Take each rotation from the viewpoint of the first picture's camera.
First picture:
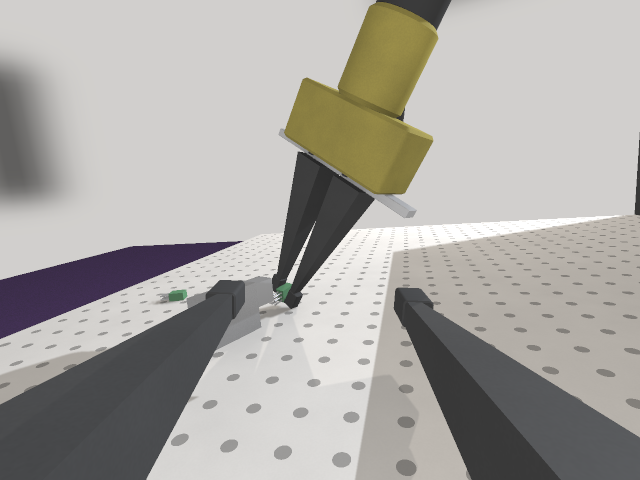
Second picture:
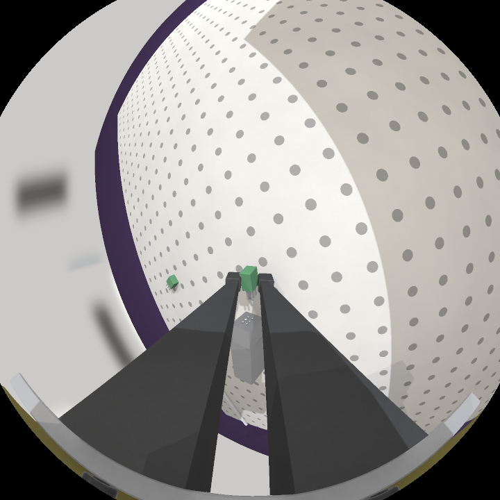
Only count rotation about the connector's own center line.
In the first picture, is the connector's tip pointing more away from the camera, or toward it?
toward

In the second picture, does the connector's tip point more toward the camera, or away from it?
away

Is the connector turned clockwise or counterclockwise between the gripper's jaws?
counterclockwise

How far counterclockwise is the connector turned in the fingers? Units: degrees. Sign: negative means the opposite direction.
23
